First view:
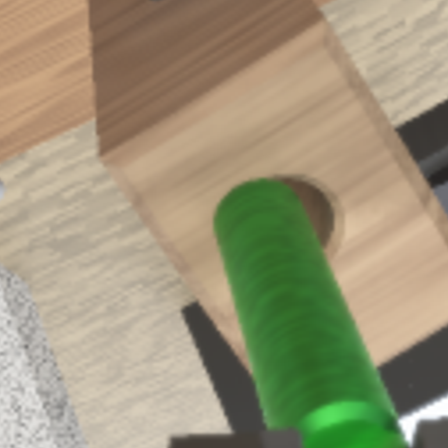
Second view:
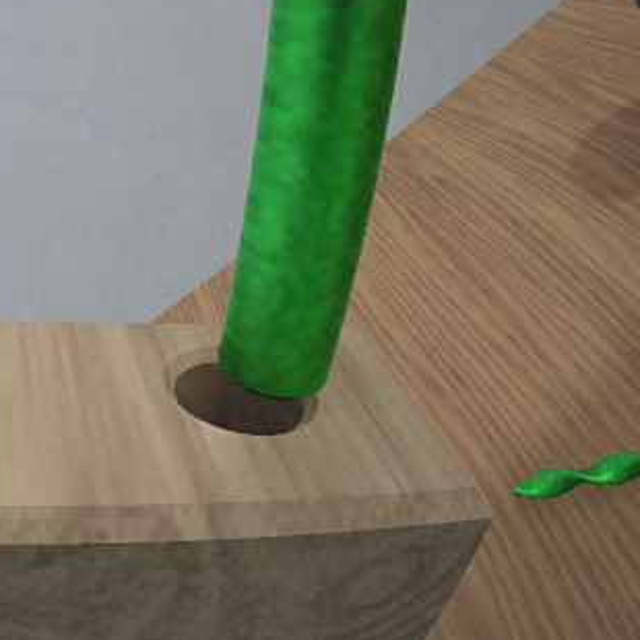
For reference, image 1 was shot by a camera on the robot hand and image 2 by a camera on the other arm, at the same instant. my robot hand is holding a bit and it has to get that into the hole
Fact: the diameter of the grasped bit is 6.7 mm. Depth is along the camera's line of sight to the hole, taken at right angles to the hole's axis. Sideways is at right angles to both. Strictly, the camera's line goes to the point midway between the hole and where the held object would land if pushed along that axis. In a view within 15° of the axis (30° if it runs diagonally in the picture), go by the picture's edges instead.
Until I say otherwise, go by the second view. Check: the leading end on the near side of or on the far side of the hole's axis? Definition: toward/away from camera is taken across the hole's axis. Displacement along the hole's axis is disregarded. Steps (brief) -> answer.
The second view: leading end at (270, 374), hole at (241, 387)
The first view: leading end at (257, 217), hole at (284, 230)
Let g be the gap along the axis, d the offset away from the second view's camera, and s the offset to the right in the second view
s ≈ 1.4 mm
In the second view it looks 1.1 mm out along the axis: 0.86 g + 0.51 d - 0.01 s = 1.1
In the first view it looks -1.5 mm across the axis (right is positive): -0.97 d + 0.26 s = -1.5
Solving: g = 0.2 mm, d = 1.9 mm
=> Far side
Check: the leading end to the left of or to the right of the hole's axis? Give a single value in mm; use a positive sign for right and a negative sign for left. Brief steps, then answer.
Leading end at (270, 374), hole at (241, 387)
Gap along the axis ≈ 0.2 mm
Pushed straight in, it lands at (269, 376)
Its miss has a component of 24.7 px right
Scale that way ≈ 17.11 px/mm
Offset = 24.7 / 17.11 = 1.4 mm
=> 1.4
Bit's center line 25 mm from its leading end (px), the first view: (320, 392)
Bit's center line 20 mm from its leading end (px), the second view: (336, 23)
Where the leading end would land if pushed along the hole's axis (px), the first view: (257, 216)
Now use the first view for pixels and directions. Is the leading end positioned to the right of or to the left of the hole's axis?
Left
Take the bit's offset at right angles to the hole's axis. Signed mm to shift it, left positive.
-1.5 mm
